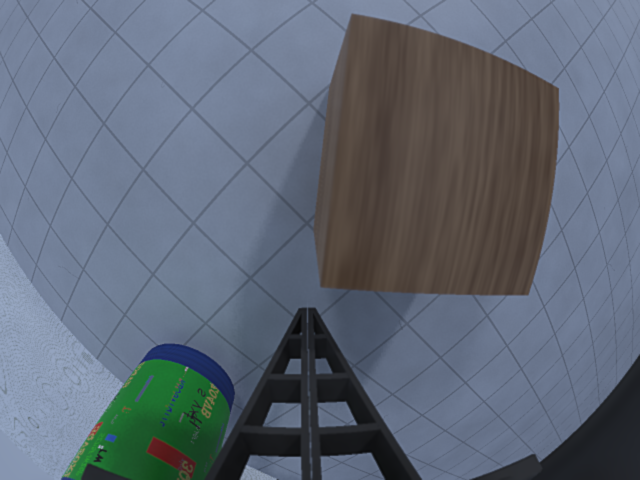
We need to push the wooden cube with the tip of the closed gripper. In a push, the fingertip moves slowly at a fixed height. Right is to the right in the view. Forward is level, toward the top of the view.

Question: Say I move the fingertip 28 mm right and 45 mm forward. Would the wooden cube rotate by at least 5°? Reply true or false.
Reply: false
